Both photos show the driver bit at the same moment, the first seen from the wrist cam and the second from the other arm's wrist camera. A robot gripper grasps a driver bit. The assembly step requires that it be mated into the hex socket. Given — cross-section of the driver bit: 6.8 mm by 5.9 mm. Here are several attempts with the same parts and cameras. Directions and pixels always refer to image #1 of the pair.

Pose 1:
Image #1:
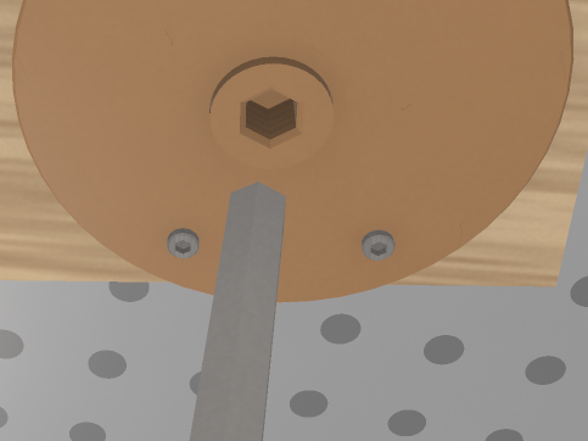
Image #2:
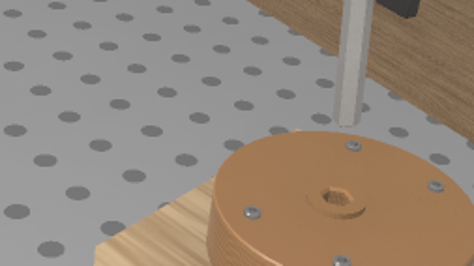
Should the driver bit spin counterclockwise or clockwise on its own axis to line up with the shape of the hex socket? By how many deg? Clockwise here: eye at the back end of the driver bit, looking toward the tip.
0 degrees
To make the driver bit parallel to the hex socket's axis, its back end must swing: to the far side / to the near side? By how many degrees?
Far side, 1 degree
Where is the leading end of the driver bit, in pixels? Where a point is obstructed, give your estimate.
(258, 205)
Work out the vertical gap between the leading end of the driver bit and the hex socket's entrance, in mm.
19.9 mm

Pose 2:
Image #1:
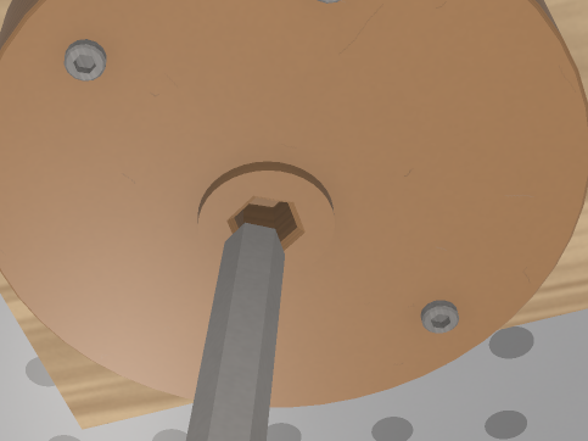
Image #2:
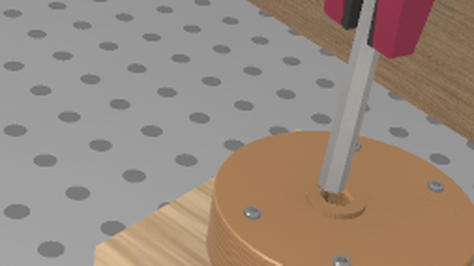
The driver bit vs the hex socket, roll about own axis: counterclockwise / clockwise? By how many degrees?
Counterclockwise, 1 degree
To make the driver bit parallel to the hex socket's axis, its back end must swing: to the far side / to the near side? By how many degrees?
Far side, 9 degrees
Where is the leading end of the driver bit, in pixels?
(255, 246)
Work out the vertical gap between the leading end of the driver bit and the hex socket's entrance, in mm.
1.8 mm

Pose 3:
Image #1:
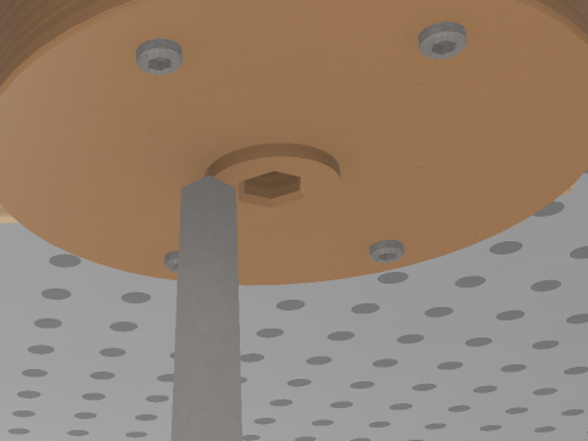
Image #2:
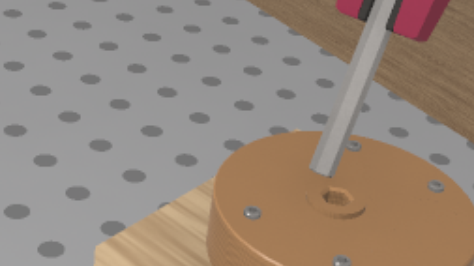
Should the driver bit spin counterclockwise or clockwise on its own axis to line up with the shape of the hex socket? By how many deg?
Counterclockwise, 2 degrees
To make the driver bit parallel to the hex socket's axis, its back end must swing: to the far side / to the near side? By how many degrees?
Far side, 27 degrees
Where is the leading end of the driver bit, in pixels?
(208, 198)
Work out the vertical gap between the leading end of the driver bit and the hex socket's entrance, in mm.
2.0 mm

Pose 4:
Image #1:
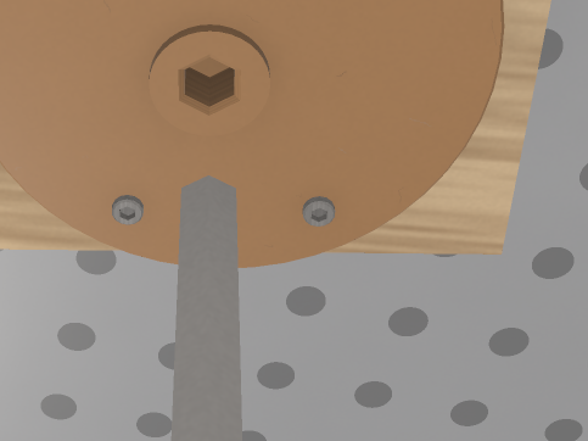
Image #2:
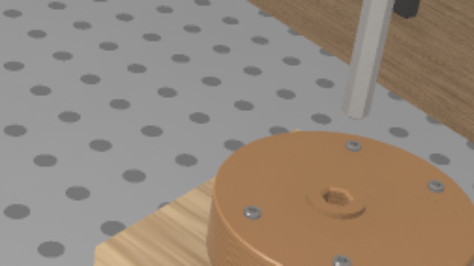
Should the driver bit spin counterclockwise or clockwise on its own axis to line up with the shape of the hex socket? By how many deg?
0 degrees
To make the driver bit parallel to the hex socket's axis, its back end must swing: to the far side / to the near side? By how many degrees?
0 degrees
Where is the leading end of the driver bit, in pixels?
(208, 198)
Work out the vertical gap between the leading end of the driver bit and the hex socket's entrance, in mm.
23.9 mm

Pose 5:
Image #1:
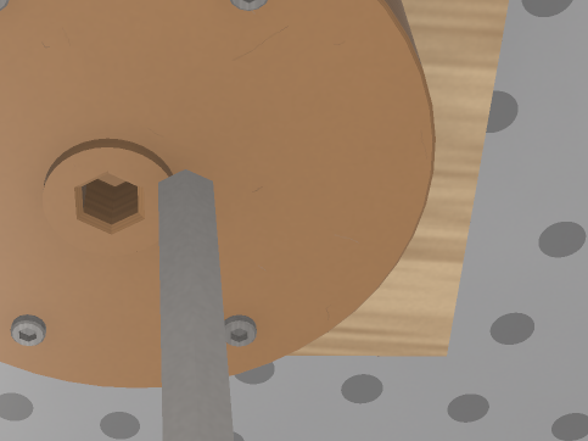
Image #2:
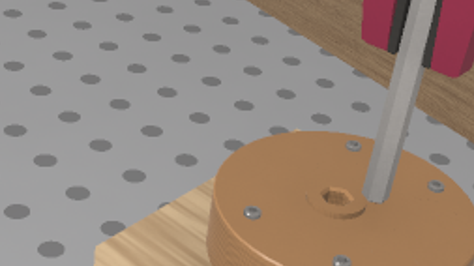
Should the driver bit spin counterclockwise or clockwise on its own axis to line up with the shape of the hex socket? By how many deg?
0 degrees
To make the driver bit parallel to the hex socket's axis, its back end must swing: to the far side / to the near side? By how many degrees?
Near side, 1 degree
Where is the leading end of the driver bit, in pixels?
(185, 192)
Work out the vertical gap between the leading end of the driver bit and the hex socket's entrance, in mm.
2.7 mm
